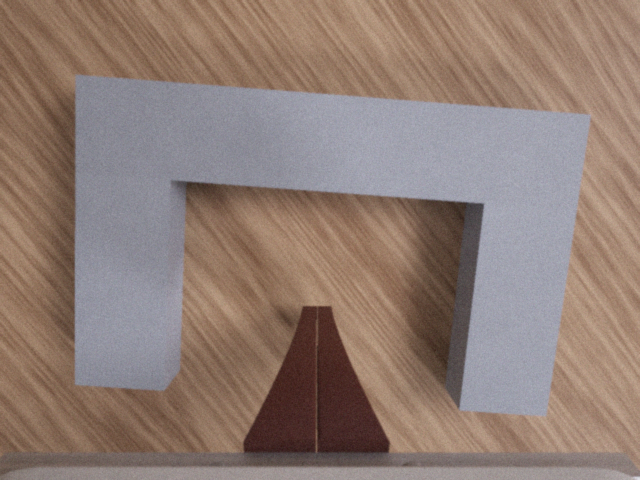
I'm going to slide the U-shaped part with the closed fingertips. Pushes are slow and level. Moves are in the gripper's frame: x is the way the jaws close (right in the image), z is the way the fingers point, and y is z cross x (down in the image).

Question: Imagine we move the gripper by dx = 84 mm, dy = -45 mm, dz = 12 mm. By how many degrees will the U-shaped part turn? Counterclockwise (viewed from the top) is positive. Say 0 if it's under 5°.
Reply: 15

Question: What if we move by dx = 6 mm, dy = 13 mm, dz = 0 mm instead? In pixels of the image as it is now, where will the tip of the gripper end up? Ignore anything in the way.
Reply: (335, 358)

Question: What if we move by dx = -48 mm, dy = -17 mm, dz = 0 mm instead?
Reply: (166, 281)

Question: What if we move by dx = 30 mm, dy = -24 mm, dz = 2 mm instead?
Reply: (411, 259)

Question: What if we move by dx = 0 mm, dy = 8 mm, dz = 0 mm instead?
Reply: (316, 345)

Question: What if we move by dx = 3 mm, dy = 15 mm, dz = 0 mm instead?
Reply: (324, 361)
